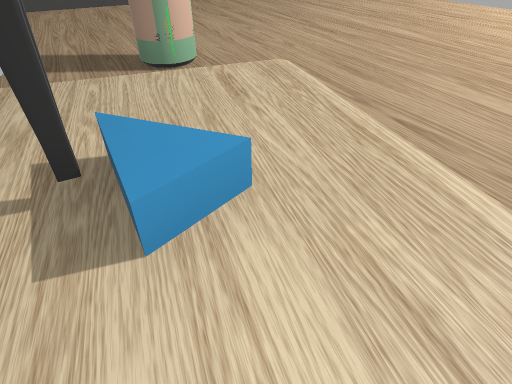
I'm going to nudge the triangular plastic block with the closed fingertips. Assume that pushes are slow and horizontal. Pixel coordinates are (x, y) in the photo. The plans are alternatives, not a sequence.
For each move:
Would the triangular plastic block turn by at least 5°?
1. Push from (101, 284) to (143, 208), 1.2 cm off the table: Yes.
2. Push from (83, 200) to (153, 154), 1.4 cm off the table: Yes.
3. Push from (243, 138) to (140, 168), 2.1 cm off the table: Yes.
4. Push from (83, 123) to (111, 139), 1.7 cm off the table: No.
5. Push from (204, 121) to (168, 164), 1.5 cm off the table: No.
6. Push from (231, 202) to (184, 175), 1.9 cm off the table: No.
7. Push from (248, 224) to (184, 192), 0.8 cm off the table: No.
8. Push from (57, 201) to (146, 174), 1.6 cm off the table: No.
